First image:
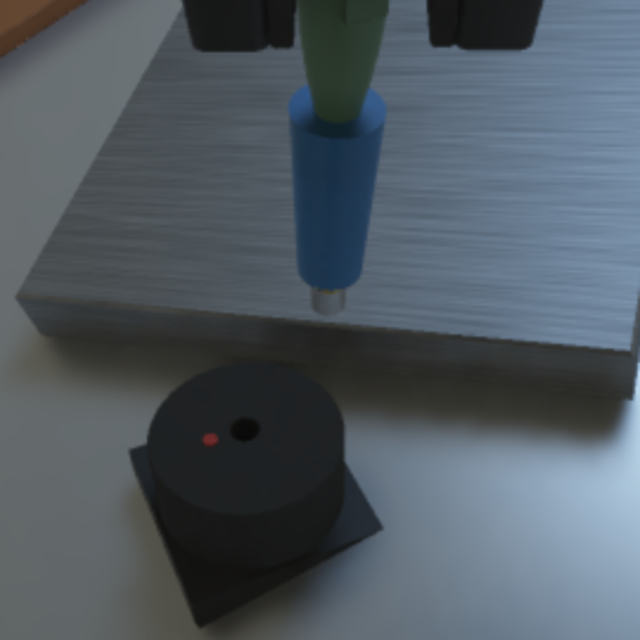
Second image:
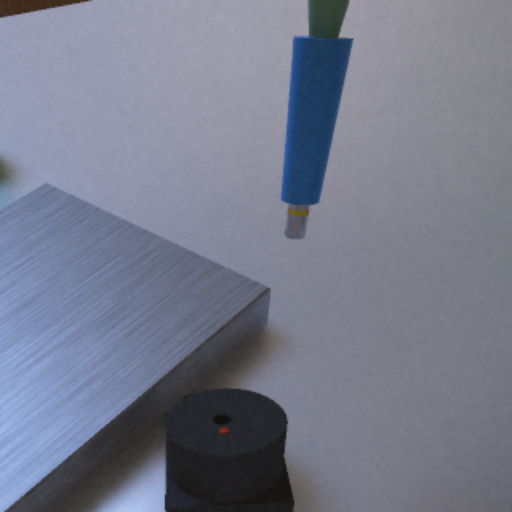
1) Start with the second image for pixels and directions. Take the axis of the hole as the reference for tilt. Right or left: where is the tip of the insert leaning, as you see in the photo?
left
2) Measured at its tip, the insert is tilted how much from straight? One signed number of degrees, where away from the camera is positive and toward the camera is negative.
-1.6°
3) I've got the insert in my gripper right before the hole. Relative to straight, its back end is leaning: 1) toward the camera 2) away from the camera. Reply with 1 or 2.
2
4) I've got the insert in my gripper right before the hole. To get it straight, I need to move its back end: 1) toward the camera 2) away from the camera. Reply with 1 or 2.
1
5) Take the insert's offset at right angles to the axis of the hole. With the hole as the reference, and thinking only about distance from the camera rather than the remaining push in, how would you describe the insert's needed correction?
Closer to the camera
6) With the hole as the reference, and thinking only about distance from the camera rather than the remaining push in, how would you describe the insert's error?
Further from the camera than the target
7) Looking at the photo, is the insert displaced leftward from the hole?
No
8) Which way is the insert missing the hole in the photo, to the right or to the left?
It's missing it to the right.
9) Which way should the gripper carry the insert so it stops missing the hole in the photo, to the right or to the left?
It should carry it to the left.
